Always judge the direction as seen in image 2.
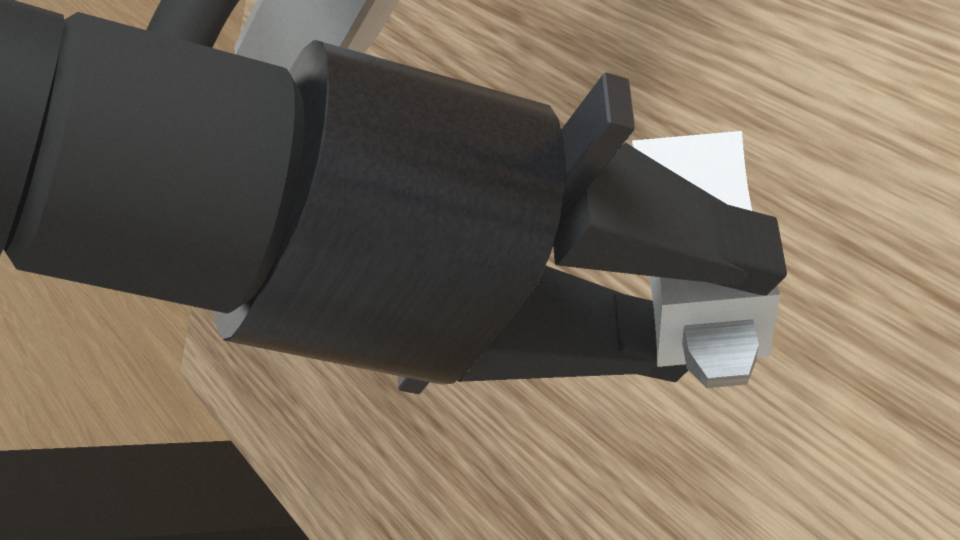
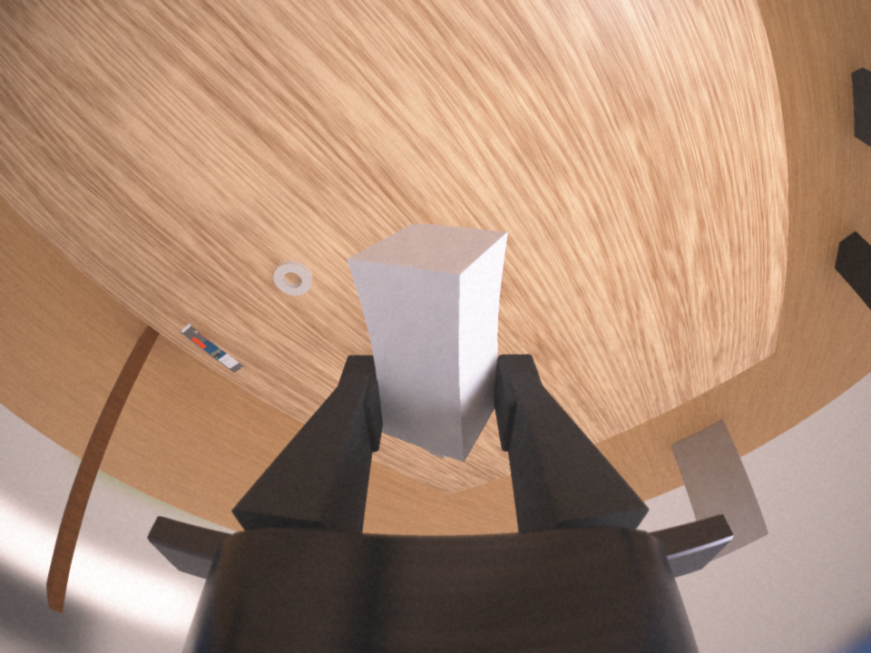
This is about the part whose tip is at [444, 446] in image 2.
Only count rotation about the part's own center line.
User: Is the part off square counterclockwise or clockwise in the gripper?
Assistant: clockwise

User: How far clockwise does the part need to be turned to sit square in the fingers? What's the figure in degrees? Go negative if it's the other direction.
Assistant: -27

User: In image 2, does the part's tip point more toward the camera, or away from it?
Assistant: away
